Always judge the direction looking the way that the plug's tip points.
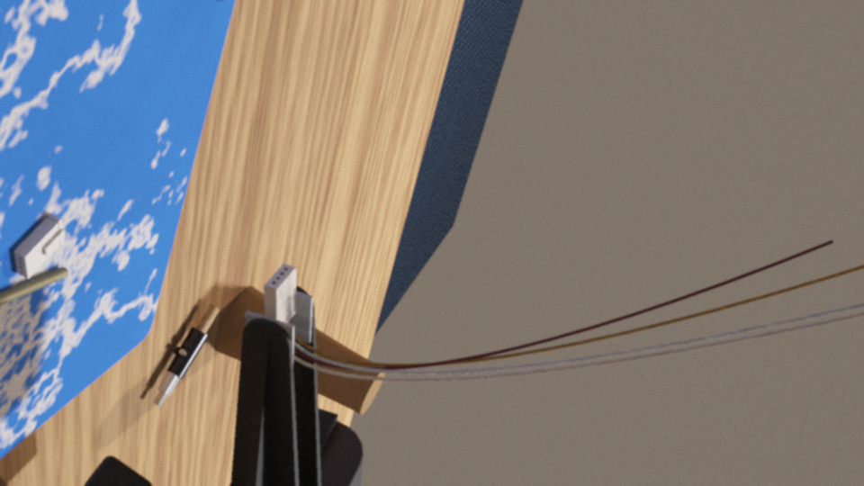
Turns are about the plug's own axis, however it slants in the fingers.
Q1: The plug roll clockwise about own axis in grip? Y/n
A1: no
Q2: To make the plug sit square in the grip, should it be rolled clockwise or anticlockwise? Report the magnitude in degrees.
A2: 6° clockwise
